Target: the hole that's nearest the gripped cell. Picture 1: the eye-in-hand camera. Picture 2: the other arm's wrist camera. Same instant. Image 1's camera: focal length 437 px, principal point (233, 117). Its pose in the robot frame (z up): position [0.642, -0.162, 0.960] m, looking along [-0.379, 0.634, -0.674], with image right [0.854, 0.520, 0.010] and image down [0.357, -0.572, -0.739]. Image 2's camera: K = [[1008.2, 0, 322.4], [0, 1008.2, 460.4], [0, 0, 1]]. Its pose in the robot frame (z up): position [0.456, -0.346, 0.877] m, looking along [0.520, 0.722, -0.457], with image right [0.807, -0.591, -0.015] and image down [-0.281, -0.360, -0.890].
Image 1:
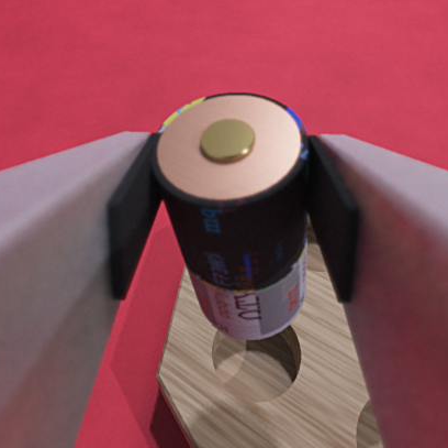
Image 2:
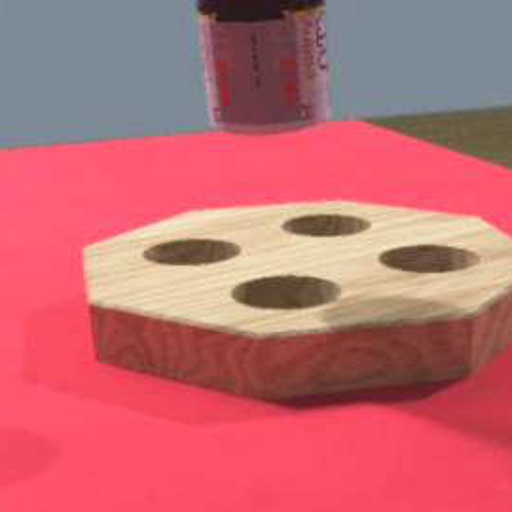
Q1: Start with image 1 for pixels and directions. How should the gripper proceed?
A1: Swing the gripped cell's tail end 6.5° right, pivoting on its bottom. Move the gripped cell 4 mm right and 1 mm closer to the camera. Then guide it straight in.

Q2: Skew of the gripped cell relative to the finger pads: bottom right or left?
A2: Right
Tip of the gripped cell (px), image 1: (251, 283)
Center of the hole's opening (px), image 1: (256, 350)
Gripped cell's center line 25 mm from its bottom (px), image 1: (243, 237)
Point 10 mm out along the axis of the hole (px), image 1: (257, 340)
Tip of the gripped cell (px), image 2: (270, 119)
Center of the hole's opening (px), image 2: (286, 291)
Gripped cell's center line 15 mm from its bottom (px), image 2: (265, 62)
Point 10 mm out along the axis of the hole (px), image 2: (285, 259)
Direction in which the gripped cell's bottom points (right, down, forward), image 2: [0.06, 0.84, 0.55]
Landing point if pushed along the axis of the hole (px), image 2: (277, 295)
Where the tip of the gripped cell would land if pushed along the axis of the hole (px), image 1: (246, 347)

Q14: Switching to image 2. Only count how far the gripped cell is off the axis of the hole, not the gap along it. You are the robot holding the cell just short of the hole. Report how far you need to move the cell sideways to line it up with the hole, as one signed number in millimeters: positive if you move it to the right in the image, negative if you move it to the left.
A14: +3 mm
